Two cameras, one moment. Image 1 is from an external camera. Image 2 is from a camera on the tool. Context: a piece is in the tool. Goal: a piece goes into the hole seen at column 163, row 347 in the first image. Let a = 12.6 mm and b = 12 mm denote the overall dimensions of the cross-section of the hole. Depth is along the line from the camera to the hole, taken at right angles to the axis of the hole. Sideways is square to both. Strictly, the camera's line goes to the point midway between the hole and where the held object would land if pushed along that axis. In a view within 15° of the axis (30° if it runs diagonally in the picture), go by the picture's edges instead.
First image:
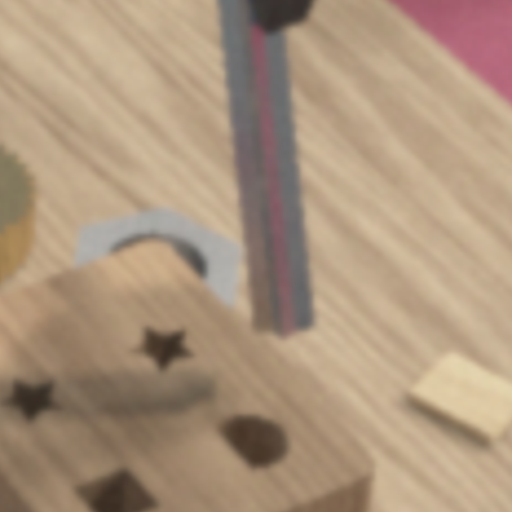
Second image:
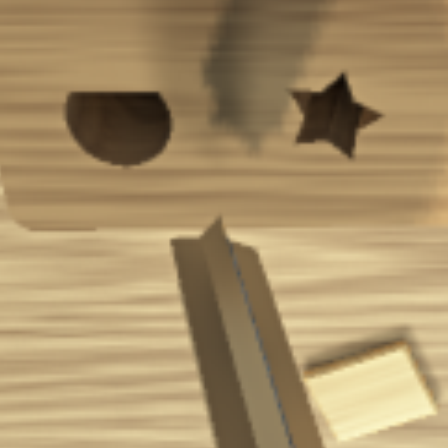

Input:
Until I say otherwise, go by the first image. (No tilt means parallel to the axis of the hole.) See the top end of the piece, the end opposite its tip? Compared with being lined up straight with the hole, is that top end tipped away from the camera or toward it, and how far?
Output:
Away from the camera, 14 degrees.
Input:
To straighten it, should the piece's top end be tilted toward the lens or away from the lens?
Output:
Toward the lens, 14 degrees.
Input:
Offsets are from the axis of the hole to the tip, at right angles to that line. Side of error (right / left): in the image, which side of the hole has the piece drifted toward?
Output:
Right
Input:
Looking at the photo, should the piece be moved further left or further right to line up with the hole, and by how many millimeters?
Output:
Further left, 21 mm
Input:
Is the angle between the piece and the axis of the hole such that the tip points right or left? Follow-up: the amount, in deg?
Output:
11 degrees right
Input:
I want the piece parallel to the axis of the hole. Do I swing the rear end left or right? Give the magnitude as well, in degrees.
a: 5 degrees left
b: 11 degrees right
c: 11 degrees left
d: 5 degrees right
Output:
b
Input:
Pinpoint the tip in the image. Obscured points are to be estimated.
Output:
(284, 326)
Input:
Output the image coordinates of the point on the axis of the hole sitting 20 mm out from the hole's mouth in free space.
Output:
(171, 260)
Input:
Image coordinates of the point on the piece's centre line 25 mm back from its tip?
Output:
(270, 195)
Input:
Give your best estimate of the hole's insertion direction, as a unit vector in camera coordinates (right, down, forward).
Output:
[-0.07, 0.85, 0.52]
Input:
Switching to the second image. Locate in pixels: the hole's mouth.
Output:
(332, 116)
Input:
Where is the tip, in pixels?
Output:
(210, 255)
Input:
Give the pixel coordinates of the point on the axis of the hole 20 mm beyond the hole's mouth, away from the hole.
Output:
(313, 185)
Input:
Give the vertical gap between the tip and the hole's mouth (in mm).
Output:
11
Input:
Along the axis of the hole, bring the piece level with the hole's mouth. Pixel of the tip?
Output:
(225, 216)
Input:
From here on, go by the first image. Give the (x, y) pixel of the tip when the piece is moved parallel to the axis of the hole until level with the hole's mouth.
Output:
(279, 372)
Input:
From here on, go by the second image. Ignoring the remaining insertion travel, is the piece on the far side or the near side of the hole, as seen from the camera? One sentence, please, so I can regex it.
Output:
It is on the far side.
